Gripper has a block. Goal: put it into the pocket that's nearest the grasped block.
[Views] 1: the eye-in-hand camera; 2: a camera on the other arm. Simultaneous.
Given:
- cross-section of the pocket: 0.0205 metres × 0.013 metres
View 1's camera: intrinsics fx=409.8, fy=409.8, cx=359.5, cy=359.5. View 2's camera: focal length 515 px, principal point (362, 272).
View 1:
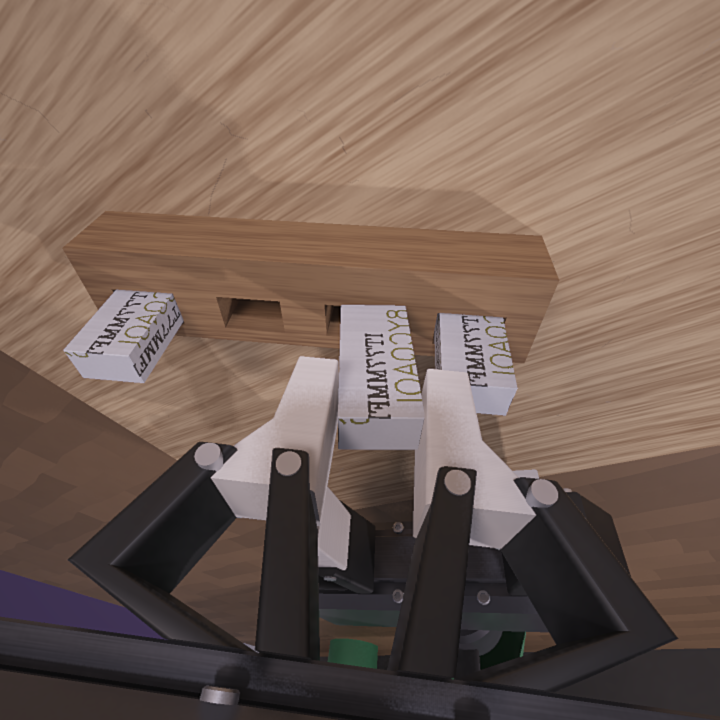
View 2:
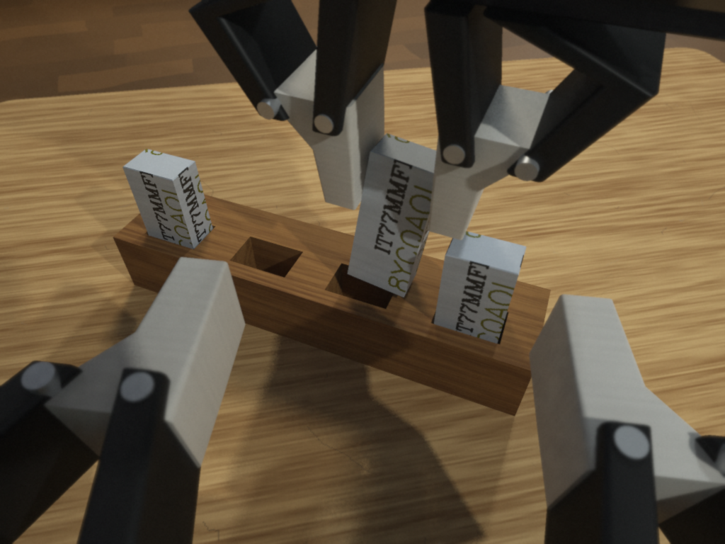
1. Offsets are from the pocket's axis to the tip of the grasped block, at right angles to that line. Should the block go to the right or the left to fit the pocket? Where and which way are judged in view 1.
It should go to the left.
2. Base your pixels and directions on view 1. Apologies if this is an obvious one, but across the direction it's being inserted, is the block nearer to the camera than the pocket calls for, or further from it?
nearer
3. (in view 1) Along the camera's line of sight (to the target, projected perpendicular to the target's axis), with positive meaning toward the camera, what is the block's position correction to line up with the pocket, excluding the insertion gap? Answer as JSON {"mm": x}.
{"mm": -4}
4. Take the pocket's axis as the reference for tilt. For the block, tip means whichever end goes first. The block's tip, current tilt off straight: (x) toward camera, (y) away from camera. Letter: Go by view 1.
y
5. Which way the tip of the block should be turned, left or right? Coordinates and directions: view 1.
It should be turned to the right.
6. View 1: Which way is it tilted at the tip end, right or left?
left
